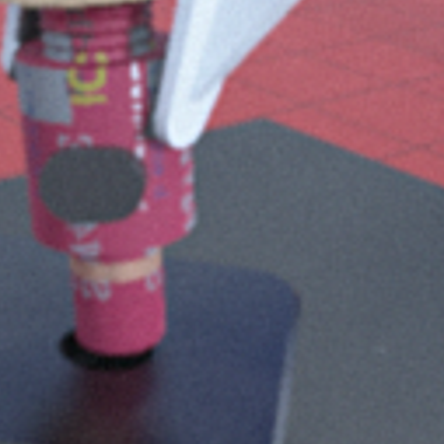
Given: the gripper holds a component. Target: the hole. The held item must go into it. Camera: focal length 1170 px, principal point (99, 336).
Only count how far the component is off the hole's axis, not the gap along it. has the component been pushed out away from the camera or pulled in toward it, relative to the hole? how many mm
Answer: pushed out away from the camera, 2.7 mm
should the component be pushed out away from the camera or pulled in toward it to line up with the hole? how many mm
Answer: pulled in toward the camera, 2.7 mm
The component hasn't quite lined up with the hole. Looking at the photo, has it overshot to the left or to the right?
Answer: It has overshot to the right.
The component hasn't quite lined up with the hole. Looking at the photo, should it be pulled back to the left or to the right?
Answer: It should be pulled back to the left.
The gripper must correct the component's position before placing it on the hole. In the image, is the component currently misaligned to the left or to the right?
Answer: To the right
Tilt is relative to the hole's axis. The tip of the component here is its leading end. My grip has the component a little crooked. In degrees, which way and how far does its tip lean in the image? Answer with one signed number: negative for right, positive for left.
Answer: -7°
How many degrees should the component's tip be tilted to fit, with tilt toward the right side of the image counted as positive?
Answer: -7°
